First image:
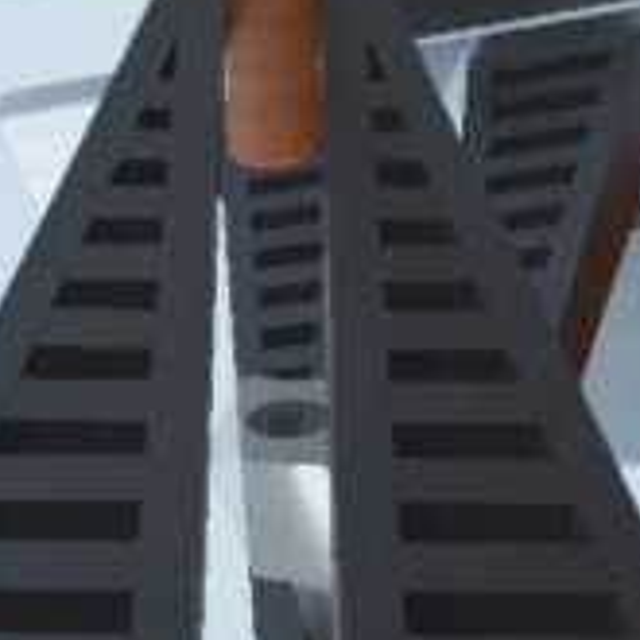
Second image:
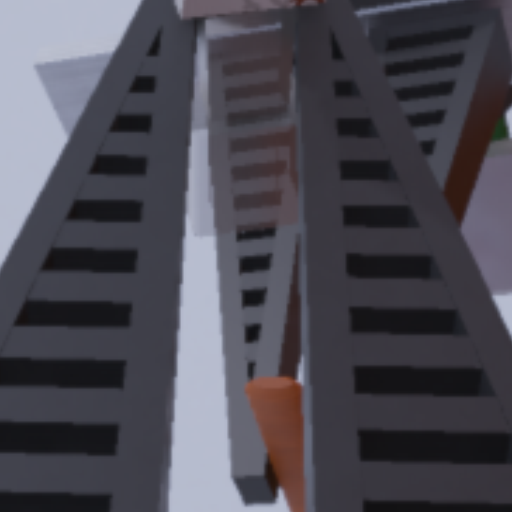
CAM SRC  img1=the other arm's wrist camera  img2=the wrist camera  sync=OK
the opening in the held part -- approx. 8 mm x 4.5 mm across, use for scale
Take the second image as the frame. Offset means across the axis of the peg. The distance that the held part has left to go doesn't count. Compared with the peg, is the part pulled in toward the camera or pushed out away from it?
Pushed out
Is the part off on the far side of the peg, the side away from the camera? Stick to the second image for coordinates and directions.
Yes
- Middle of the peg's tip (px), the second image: (271, 382)
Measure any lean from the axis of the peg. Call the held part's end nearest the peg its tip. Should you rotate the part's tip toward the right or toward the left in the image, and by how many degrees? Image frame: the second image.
Toward the right, 15°
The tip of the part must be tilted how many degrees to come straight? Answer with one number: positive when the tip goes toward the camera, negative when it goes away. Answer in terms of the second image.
+9°
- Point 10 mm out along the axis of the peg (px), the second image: (248, 319)
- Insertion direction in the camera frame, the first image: [-0.01, -0.87, -0.49]
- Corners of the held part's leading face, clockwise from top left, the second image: (178, 185), (287, 171), (307, 224), (194, 239)
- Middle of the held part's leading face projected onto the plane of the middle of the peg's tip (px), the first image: (286, 209)
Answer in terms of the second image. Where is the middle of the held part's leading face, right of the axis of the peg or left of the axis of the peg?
Right
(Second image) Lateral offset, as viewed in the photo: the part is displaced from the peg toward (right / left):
Right
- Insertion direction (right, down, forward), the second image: [0.27, 0.83, 0.48]
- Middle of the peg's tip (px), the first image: (273, 159)
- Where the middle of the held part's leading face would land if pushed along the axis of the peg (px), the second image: (288, 339)
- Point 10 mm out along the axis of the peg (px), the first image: (274, 259)
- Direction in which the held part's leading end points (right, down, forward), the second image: [-0.01, 0.82, 0.57]
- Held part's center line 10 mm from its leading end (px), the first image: (322, 502)
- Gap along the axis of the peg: 21.0 mm
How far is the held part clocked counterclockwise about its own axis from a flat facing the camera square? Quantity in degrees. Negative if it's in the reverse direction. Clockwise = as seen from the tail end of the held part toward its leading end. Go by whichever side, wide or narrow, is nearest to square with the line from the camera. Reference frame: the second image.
13
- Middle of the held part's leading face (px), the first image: (288, 418)
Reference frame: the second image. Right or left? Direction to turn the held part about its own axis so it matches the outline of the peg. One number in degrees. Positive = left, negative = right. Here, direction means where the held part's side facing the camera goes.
31
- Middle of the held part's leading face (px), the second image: (242, 204)
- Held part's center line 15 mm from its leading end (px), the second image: (244, 100)
